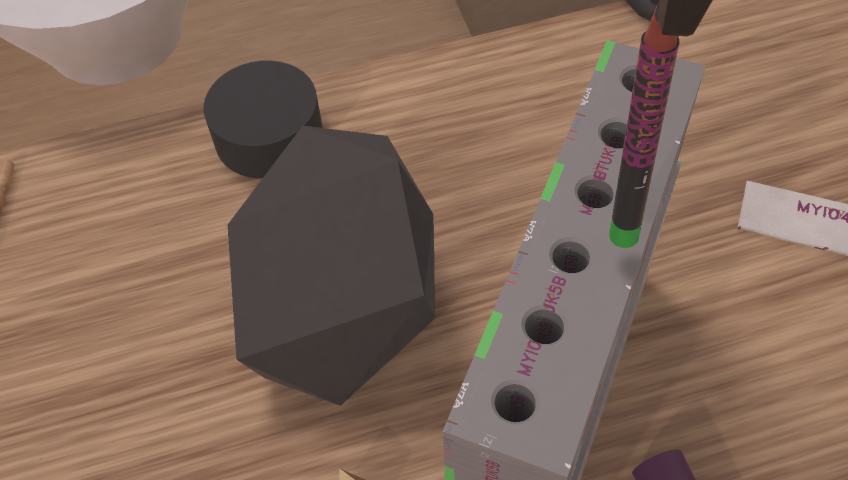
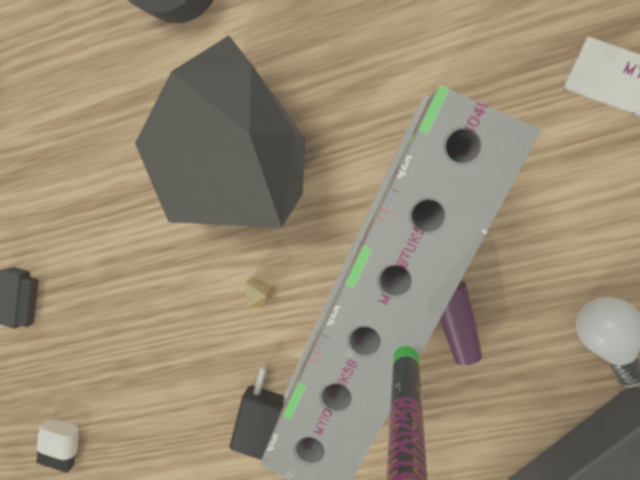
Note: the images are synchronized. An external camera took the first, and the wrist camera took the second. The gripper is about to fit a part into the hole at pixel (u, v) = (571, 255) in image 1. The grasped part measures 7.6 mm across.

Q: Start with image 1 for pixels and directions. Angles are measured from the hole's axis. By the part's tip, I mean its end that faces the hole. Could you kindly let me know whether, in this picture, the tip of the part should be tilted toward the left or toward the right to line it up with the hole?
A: The tip should be tilted toward the left.
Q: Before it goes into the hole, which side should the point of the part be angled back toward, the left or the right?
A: It should be angled back toward the left.
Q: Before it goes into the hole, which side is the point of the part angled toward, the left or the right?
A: It's angled toward the right.
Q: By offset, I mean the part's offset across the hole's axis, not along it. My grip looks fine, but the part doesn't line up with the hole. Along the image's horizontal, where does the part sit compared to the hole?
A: To the right of it.
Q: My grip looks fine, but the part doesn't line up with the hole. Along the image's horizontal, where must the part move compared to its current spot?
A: To the left of it.
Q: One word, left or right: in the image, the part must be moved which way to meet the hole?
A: left
